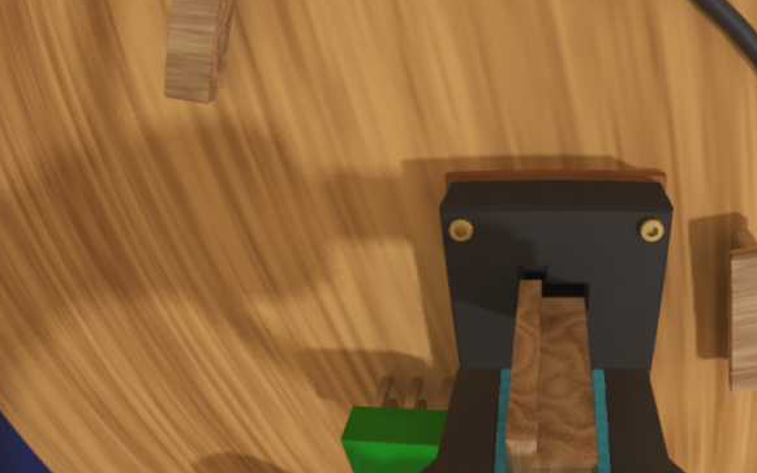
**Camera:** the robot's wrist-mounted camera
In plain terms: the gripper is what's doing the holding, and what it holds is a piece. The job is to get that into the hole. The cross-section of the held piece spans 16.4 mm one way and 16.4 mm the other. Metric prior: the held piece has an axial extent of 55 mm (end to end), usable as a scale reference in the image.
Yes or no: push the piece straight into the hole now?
Yes. It's lined up and straight, so slide it straight in.

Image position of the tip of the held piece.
(552, 304)

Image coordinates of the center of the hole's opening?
(553, 296)

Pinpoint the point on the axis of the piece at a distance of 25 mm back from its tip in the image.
(552, 366)

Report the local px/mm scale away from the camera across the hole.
3.1

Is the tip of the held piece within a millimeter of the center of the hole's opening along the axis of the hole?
no

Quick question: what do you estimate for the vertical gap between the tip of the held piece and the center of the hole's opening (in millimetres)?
4.1

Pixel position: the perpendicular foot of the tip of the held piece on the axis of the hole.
(553, 304)

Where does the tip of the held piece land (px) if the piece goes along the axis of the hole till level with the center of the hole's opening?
(552, 296)

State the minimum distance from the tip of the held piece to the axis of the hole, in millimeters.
0.2
